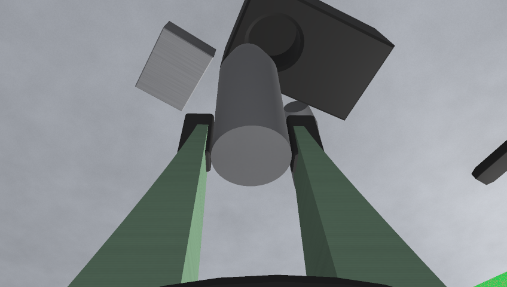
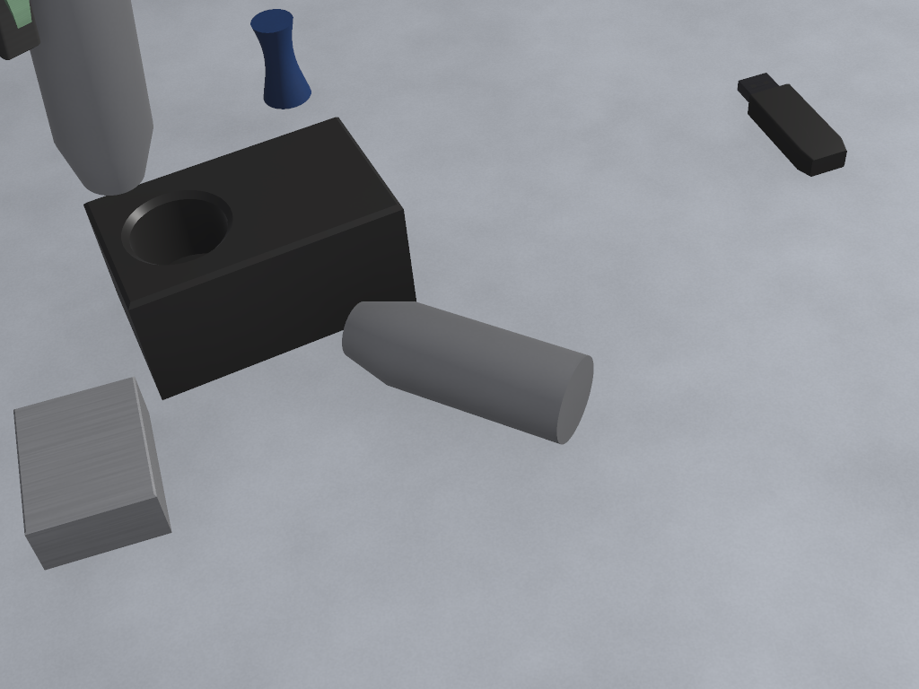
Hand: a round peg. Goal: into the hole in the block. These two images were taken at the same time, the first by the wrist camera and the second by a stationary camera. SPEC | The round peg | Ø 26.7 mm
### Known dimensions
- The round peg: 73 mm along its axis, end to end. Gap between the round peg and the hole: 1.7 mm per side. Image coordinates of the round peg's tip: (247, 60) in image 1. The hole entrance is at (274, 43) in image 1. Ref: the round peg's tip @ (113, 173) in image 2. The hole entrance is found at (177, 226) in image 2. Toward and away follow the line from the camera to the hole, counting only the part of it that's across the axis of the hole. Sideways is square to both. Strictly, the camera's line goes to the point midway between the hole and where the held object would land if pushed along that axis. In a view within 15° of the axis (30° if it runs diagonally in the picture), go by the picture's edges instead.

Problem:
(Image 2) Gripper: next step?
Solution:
Tilt the round peg's rear end 5° to the left and 5° further from the camera, pivoting on its leading end. Shift the round peg 12.7 mm to the right and 6.6 mm further from the camera. Then guide it straight in.
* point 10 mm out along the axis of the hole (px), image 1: (274, 49)
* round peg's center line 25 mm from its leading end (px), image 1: (248, 85)
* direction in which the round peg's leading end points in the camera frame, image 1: [-0.03, -0.63, 0.77]
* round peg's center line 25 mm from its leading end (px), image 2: (97, 103)
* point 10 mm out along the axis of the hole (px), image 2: (169, 201)
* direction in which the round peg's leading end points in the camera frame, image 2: [-0.04, 0.64, 0.76]
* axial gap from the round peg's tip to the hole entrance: 30.0 mm
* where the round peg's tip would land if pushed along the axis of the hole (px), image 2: (140, 252)
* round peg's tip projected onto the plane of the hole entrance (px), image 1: (249, 43)
